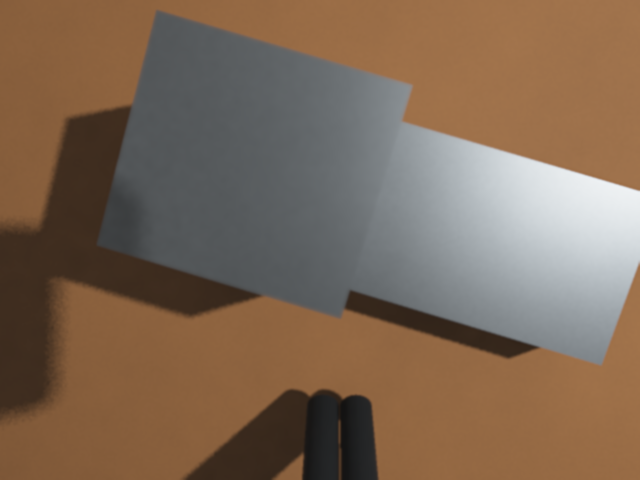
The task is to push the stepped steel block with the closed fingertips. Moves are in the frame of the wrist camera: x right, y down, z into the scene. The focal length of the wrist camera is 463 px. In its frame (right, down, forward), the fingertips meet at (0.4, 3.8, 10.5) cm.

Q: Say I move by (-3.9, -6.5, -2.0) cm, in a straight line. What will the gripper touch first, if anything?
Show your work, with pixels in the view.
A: Path of the gripper's tip: (339, 408) to (133, 94)
Height above the table: 0.8 cm to 2.3 cm
After 3.5 cm, a finger hits the stepped steel block at (277, 265).
Answer: The stepped steel block

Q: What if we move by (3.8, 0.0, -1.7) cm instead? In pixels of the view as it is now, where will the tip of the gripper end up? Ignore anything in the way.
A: (544, 441)
